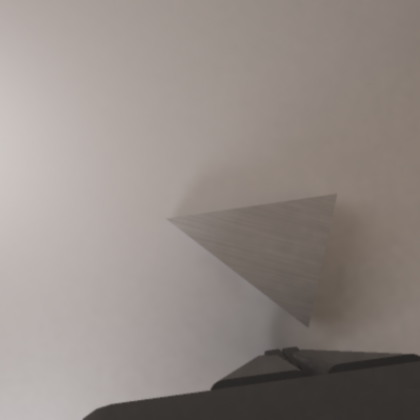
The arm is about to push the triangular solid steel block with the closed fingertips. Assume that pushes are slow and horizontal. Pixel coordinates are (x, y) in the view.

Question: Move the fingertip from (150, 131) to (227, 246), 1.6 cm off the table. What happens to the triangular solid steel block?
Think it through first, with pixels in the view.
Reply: In the view, it goes mostly down.
The center of mass is at (264, 244).
The push's line passes left of the center of mass.
Pushing down, left of the center of mass, turns it counterclockwise.
Answer: It slides, and turns counterclockwise by about 30° (seen from above).
